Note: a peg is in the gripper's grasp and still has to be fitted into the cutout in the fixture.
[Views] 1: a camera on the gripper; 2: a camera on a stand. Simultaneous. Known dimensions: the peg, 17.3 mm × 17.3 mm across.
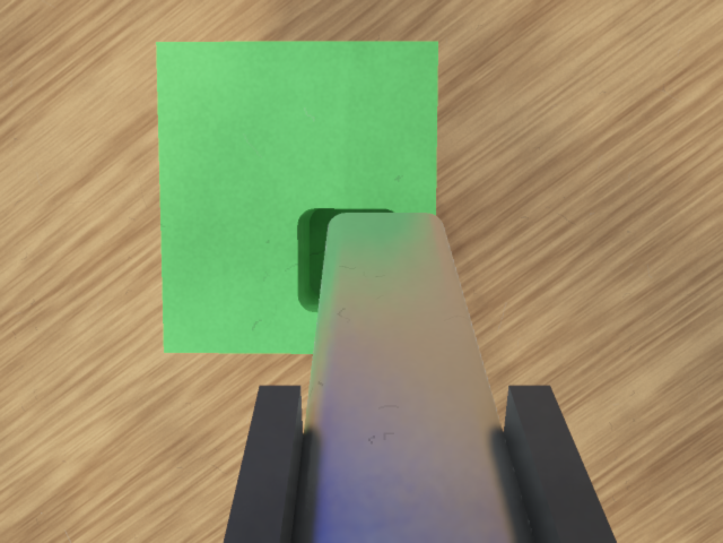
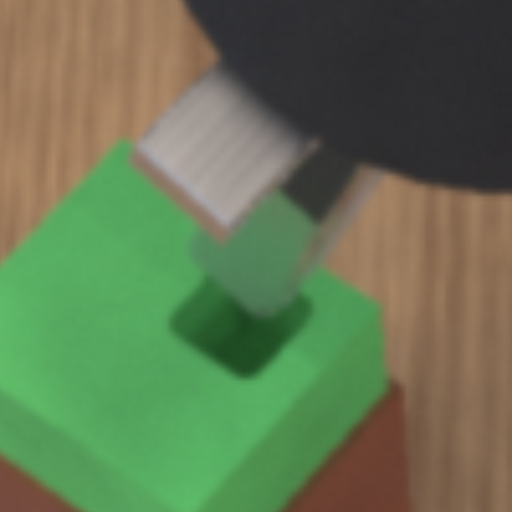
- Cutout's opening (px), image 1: [349, 260]
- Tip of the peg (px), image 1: [385, 266]
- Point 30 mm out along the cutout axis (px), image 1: [340, 280]
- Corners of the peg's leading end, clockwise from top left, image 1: [327, 212], [445, 212], [439, 316], [329, 316]
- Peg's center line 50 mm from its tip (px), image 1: [403, 514]
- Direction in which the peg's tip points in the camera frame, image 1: [0.00, -0.43, 0.90]
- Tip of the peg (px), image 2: [259, 249]
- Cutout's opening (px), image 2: [241, 316]
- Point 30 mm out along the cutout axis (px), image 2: [226, 209]
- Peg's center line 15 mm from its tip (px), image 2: [281, 214]
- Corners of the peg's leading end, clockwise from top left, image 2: [252, 173], [337, 248], [266, 325], [180, 249]
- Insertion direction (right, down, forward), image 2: [0.06, 0.45, 0.89]
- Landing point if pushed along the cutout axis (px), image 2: [264, 289]
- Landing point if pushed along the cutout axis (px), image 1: [384, 260]
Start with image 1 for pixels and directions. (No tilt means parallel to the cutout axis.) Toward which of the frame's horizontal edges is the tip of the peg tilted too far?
Toward the top edge
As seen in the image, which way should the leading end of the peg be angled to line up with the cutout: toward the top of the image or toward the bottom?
bottom
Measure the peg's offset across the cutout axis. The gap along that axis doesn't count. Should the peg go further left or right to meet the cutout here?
left
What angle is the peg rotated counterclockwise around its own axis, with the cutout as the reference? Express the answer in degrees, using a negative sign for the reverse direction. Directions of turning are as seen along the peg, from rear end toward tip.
0
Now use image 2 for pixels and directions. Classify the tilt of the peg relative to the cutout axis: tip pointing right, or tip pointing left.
Left
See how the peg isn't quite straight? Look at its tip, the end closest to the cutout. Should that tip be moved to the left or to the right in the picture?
Right
